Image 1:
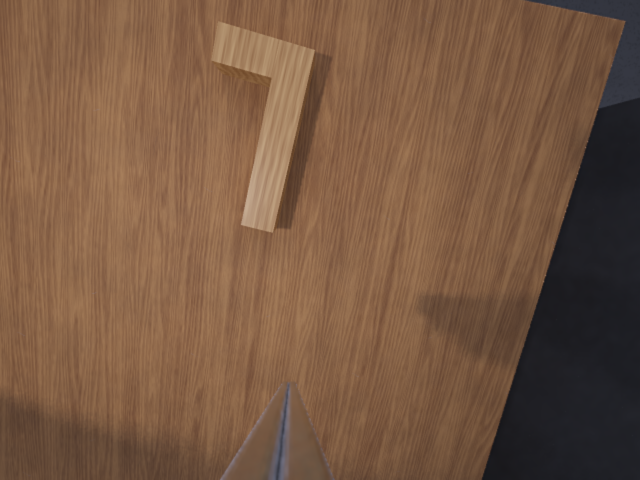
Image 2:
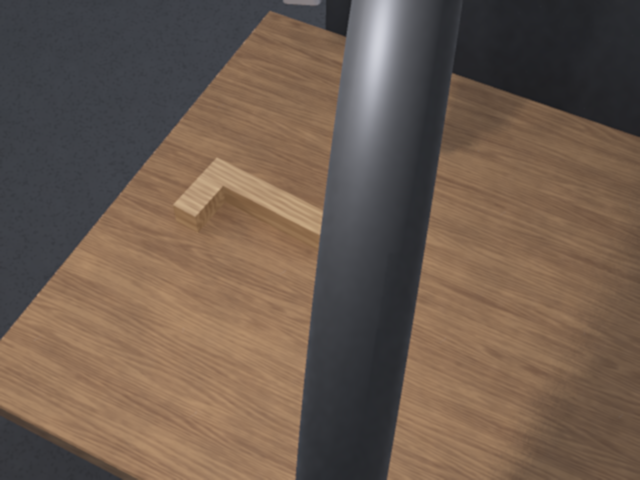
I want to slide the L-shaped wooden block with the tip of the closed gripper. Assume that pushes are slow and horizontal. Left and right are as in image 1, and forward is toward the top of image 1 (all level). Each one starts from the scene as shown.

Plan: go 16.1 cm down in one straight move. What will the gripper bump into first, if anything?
Nothing

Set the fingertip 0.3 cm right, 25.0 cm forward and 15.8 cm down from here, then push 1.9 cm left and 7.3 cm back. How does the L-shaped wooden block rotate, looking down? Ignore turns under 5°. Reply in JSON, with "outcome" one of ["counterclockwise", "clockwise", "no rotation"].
{"outcome": "no rotation"}

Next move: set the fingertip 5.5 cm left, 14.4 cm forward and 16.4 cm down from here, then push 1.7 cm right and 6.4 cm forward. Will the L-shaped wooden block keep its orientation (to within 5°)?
No

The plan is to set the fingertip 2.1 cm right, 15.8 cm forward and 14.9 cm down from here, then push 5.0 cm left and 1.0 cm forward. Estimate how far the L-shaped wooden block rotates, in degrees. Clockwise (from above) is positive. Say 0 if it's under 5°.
-23

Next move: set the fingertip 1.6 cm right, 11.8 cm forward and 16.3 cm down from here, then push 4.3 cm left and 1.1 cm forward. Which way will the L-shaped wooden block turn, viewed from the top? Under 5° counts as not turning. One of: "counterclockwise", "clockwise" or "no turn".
clockwise
